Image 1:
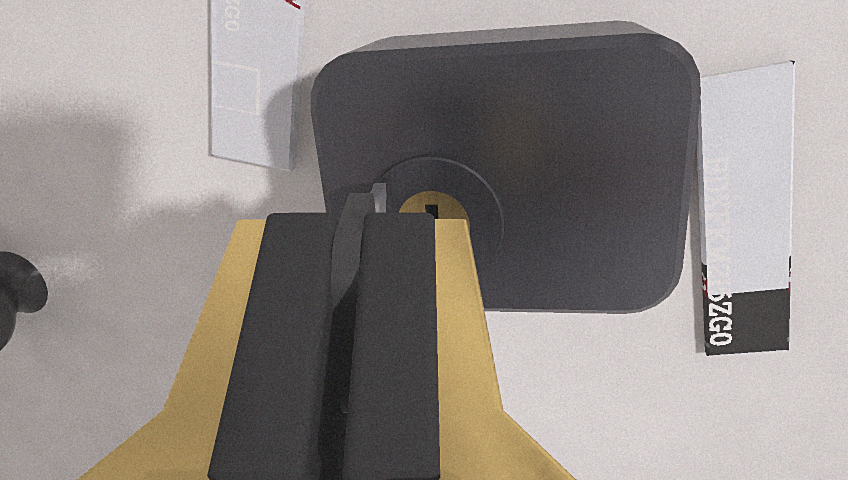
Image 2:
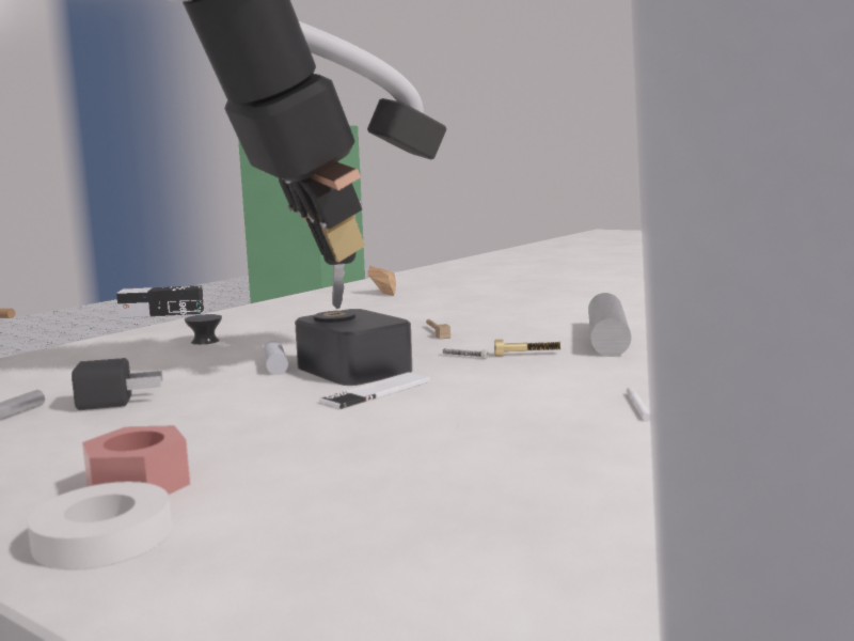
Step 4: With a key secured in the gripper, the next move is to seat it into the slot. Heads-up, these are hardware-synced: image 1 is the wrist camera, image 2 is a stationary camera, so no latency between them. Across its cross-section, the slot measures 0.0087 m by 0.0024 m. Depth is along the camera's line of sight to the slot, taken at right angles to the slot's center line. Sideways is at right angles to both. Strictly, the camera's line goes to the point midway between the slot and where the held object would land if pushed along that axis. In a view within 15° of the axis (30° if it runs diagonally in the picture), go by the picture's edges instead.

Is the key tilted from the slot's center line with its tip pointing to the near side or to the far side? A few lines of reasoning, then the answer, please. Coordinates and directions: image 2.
If it were straight, the key would be seen about 80° from end-on
It's seen about 71° from end-on
Its tail end leans 80 - 71 = 9° to the near side, so its tip points to the far side
Final answer: far side

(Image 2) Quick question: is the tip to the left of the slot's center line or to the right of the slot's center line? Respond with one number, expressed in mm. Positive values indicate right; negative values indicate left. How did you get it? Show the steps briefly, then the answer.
Tip at (337, 308), slot at (334, 314)
Gap along the axis ≈ 1.5 mm
Pushed straight in, it lands at (337, 310)
Its miss has a component of 3.6 px right
Scale that way ≈ 1.54 px/mm
Offset = 3.6 / 1.54 = 2.3 mm
Final answer: 2.3

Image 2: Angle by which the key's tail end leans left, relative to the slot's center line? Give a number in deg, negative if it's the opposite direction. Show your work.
Tip at (337, 308)
30 mm back along its center line: (339, 264)
If it were straight, that would be at (335, 263)
The difference has a component of 4.2 px right
At about 1.54 px/mm, that's 4.2 / 1.54 = 2.7 mm
Its tail end leans asin(2.7 / 30) = 5° that way, so its tip points left
Final answer: -5

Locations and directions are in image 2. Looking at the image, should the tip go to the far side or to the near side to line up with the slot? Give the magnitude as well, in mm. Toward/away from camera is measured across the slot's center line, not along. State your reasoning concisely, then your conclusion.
Image 2: tip at (337, 308), slot at (334, 314)
Image 1: tip at (381, 189), slot at (432, 225)
Let g be the gap along the axis, d the offset away from image 2's camera, and s the offset to the right in image 2
s ≈ 2.3 mm
In image 2 it looks 3.7 mm out along the axis: 0.98 g + 0.19 d = 3.7
In image 1 it looks -11.5 mm across the axis (right is positive): -0.99 d + 0.1 s = -11.5
Solving: g = 1.5 mm, d = 11.8 mm
Final answer: 11.8 mm to the near side

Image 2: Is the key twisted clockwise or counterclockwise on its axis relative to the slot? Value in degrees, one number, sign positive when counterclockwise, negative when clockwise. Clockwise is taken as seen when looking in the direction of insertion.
-4

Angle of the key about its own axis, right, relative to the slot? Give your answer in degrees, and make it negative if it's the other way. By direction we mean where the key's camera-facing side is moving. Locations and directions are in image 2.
-4
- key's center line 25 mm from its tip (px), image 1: (370, 242)
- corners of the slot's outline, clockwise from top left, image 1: (424, 204), (437, 204), (440, 246), (428, 246)
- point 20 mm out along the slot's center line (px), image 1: (413, 273)
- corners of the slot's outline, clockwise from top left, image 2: (327, 314), (339, 313), (341, 313), (329, 315)
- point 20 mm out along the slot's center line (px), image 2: (332, 283)
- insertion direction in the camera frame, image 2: [0.03, 0.98, 0.19]
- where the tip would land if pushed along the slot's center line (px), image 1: (383, 186)

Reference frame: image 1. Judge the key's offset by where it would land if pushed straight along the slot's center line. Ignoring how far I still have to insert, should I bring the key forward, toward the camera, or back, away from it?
I should bring it back.

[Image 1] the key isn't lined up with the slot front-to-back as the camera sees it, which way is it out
forward, toward the camera

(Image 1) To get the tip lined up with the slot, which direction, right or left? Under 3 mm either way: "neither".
right

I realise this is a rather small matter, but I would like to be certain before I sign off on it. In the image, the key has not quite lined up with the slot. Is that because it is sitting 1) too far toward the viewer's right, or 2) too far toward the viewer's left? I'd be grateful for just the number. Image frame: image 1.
2
